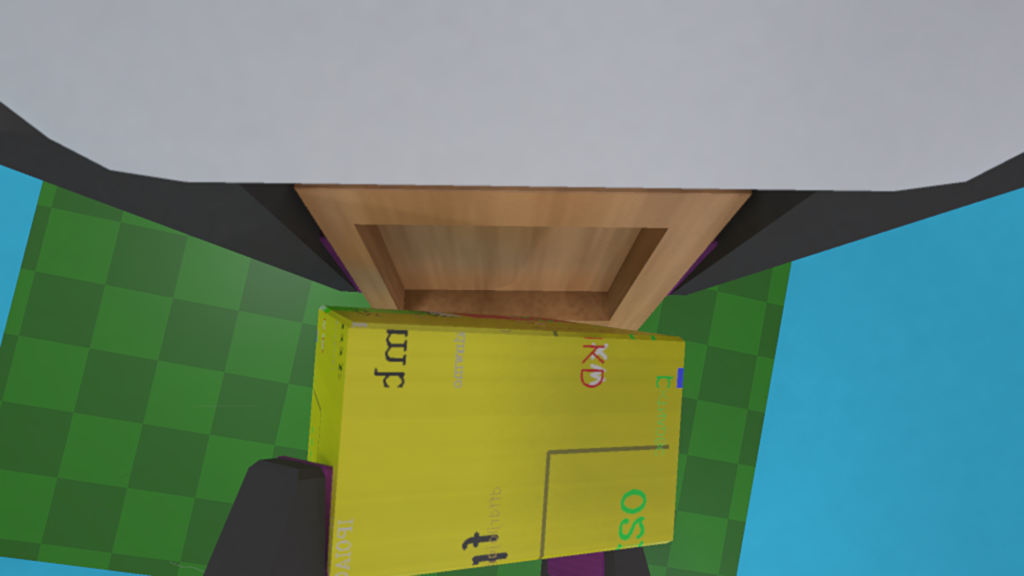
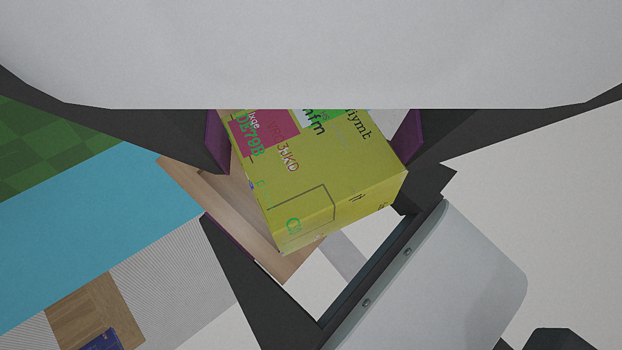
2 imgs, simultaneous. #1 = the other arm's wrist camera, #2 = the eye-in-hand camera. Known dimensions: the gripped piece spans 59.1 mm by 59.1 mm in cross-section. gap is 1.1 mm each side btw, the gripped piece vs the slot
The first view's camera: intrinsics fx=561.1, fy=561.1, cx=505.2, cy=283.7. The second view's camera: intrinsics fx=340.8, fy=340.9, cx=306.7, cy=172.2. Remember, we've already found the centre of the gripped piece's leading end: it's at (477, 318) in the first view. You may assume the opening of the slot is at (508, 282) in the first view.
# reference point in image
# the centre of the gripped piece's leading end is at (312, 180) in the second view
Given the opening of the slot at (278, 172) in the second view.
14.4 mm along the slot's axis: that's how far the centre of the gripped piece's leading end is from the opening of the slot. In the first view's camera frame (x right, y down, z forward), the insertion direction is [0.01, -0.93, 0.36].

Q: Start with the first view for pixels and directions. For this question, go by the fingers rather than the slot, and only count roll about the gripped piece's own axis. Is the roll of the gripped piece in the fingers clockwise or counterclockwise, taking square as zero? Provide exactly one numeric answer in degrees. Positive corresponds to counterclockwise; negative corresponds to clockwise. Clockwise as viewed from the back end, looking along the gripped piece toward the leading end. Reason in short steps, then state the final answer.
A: Across its leading end, its midline runs from (334, 311) to (595, 325)
Square in the fingers, that would run from (357, 316) to (560, 320)
So it's rolled about 25° counterclockwise
So: +25
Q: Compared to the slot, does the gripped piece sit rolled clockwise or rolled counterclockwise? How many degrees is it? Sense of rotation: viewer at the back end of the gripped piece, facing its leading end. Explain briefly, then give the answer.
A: Across its leading end, its midline runs from (334, 311) to (595, 325)
Matched to the slot, that would run from (339, 309) to (614, 328)
So it's rolled about 22° clockwise
So: Clockwise, 22°
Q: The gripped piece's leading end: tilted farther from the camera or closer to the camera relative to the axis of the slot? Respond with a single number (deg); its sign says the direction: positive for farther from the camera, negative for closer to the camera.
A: -20
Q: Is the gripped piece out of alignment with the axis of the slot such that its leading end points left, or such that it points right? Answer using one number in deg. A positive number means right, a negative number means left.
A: +3
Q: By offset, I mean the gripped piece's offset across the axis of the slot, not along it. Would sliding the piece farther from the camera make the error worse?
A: No
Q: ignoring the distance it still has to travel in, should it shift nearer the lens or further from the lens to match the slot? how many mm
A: further from the lens, 16.1 mm
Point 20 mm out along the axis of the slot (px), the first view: (508, 362)
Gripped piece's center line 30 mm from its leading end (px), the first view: (467, 462)
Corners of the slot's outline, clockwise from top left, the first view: (353, 224), (668, 228), (609, 321), (402, 319)
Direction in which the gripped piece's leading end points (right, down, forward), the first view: [0.07, -1.00, 0.02]
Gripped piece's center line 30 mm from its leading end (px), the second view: (309, 151)
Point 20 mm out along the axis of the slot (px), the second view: (281, 165)
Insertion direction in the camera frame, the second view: [-0.17, 0.17, 0.97]
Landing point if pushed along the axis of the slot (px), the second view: (307, 183)
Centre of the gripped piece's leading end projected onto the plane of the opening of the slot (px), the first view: (478, 255)
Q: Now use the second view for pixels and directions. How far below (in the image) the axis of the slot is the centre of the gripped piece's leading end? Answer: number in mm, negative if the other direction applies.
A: +6.1
